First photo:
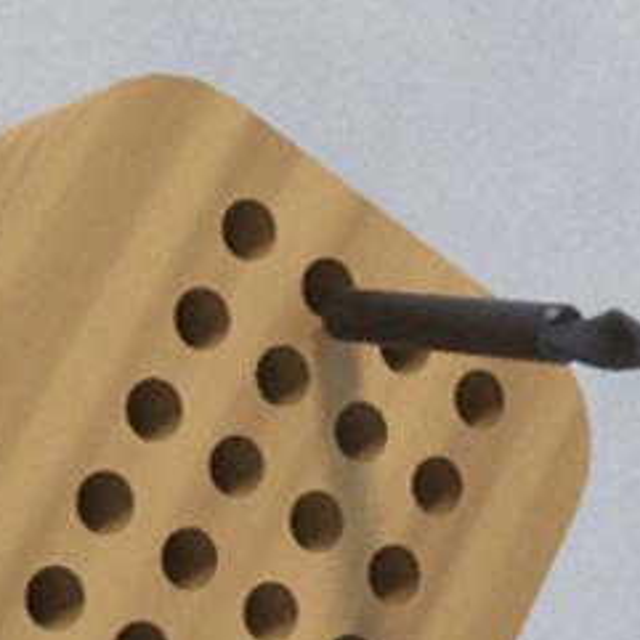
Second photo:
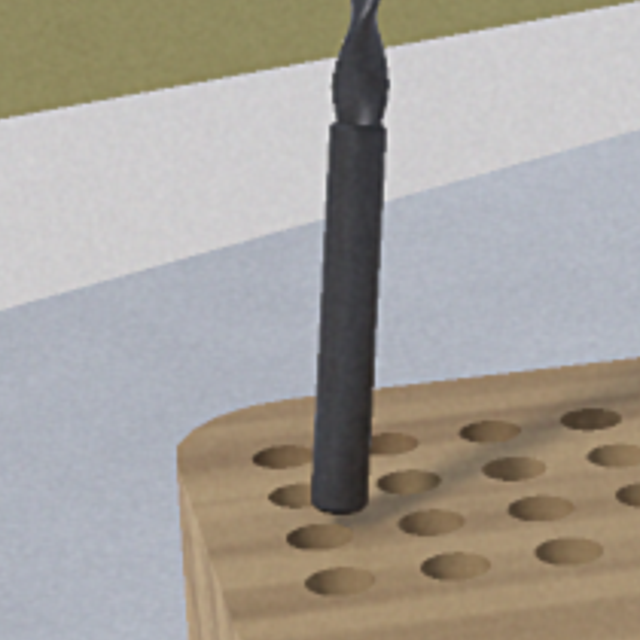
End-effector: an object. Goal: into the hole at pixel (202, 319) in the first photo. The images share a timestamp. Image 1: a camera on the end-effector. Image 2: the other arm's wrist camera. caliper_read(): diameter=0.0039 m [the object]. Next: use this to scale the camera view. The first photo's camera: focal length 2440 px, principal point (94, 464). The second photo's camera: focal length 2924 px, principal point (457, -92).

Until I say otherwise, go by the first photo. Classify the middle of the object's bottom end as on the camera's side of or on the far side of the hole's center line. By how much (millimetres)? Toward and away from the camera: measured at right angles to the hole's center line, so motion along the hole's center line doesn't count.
Far side, 11 mm

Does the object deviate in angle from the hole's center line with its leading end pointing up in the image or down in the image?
Up

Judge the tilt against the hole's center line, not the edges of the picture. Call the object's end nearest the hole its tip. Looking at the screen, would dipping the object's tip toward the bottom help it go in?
Yes
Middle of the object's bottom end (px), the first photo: (341, 314)
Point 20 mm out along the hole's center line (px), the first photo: (353, 287)
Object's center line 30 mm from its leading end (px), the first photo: (607, 338)
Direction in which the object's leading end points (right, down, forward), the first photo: [-0.45, -0.10, 0.89]
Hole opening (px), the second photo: (455, 566)
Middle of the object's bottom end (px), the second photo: (338, 508)
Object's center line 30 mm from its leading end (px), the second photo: (361, 61)
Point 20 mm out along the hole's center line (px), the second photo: (441, 267)
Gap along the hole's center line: 1 mm
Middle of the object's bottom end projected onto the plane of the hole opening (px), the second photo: (339, 526)
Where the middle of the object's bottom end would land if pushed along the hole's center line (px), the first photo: (332, 316)

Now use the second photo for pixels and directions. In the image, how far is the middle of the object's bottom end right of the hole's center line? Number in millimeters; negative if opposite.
-7
